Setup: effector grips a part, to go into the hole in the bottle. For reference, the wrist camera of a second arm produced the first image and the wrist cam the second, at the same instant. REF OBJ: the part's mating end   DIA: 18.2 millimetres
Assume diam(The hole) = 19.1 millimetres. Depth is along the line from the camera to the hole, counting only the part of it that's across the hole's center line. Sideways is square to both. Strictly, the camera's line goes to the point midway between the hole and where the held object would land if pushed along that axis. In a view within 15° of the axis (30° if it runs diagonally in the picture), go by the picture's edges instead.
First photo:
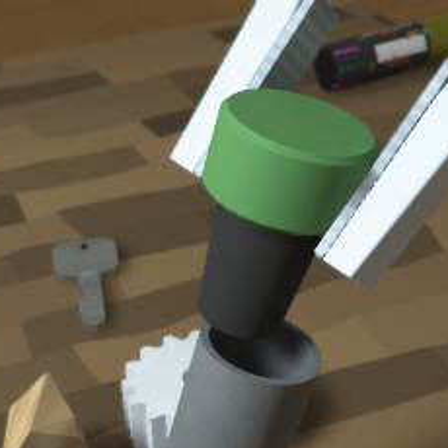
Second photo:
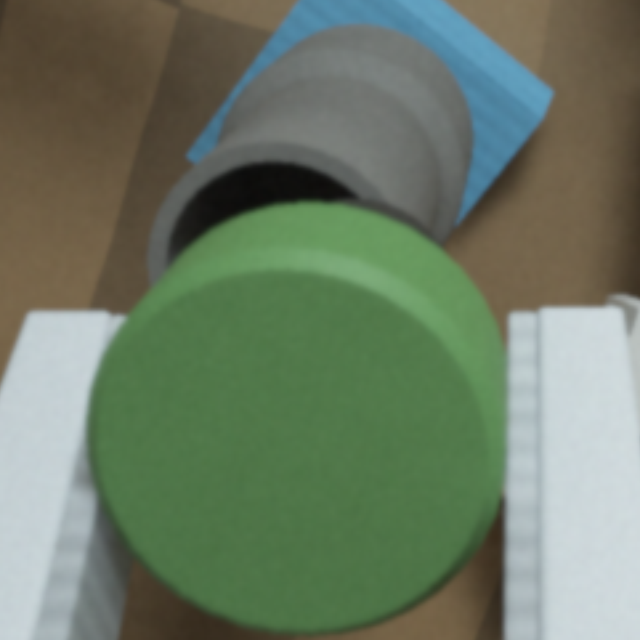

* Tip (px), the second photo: (361, 289)
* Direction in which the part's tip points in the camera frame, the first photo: [-0.21, 0.74, 0.64]
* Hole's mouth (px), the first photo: (261, 345)
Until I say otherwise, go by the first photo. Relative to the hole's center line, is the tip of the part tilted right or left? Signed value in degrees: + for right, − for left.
0
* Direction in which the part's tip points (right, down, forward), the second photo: [0.01, -0.36, 0.93]
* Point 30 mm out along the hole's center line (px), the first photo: (316, 188)
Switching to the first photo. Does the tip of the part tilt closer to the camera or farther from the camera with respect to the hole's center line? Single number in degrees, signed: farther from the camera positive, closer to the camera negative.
0
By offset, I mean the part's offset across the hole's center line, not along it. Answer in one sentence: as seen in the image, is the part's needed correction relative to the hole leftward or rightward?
Its needed correction is rightward.
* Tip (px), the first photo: (239, 314)
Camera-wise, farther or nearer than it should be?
Farther
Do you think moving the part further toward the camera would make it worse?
No
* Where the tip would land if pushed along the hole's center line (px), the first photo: (236, 323)
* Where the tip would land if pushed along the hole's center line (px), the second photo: (364, 282)
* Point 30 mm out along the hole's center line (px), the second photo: (202, 401)
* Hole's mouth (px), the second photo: (280, 273)
